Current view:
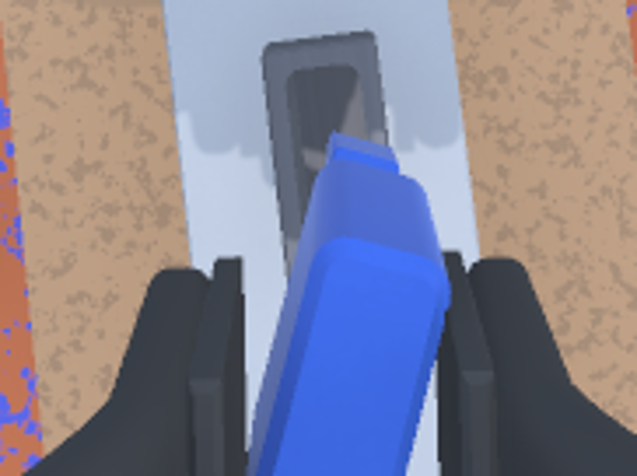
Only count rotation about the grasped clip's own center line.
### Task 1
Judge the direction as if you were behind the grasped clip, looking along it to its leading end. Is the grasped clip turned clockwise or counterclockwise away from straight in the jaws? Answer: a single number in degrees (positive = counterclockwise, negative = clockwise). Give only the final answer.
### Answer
-17
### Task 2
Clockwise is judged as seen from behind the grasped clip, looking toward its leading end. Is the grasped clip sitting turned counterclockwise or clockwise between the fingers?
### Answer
clockwise
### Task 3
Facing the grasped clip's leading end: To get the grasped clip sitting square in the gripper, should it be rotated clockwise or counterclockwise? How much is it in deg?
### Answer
17° clockwise
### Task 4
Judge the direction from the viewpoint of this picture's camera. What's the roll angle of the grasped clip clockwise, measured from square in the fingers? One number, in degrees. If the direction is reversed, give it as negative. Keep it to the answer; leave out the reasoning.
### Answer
17
